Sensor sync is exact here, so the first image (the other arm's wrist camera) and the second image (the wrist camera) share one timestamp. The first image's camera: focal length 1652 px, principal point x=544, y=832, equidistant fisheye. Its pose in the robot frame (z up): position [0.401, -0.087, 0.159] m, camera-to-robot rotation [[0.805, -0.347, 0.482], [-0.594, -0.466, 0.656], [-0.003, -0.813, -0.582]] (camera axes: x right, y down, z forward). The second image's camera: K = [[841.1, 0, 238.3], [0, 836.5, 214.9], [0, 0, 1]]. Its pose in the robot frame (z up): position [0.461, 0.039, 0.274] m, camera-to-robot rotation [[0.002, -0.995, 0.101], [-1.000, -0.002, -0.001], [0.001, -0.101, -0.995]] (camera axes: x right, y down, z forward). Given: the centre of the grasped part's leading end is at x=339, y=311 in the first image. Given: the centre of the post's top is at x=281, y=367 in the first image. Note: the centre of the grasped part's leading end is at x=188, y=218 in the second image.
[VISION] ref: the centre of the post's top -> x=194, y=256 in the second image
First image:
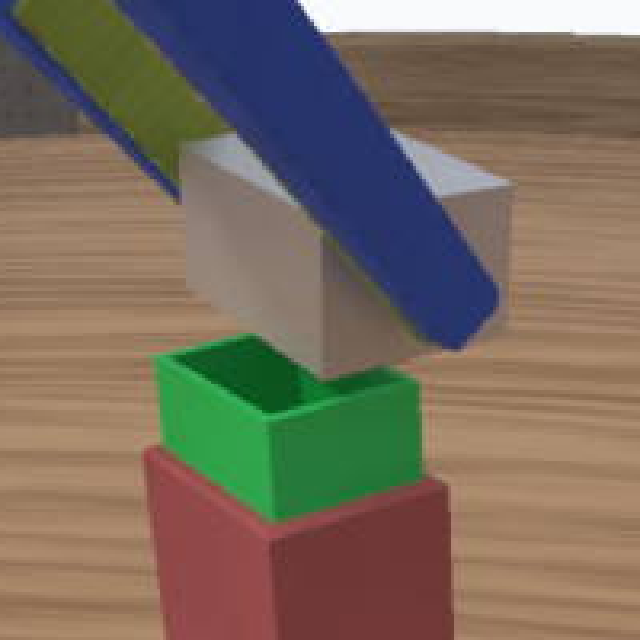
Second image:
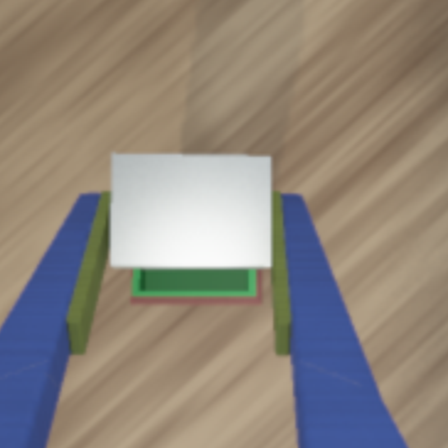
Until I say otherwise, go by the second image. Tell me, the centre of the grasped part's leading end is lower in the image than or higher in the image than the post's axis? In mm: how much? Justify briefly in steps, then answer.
Leading end at x=188, y=218, post at x=194, y=256
Gap along the axis ≈ 4.0 mm
Pushed straight on, it lands at x=189, y=220
Its miss has a component of 35.8 px up in the image
Scale that way ≈ 4.97 px/mm
Offset = 35.8 / 4.97 = 7.2 mm
Final answer: higher, 7.2 mm
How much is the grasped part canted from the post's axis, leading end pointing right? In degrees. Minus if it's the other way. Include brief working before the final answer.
Leading end at x=188, y=218
10 mm back along its center line: x=190, y=213
If it were straight, that would be at x=185, y=213
The difference has a component of 5.2 px right
At about 5.45 px/mm, that's 5.2 / 5.45 = 1.0 mm
Its back end leans asin(1.0 / 10) = 6° that way, so its leading end points left
Final answer: -6
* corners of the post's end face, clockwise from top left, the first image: x=153, y=356, x=293, y=321, x=420, y=382, x=266, y=422
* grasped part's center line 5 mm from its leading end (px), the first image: x=338, y=263
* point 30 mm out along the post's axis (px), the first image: x=261, y=60
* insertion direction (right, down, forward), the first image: [0.00, 0.81, 0.58]
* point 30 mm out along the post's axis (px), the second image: x=184, y=246
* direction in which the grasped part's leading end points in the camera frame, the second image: [-0.10, 0.10, 0.99]
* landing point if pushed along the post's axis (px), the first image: x=341, y=349
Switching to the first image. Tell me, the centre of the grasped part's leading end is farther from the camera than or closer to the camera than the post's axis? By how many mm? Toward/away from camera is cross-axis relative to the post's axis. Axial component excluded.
farther, 4.2 mm
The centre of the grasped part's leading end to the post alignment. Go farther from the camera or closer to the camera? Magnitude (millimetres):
closer, 4.2 mm
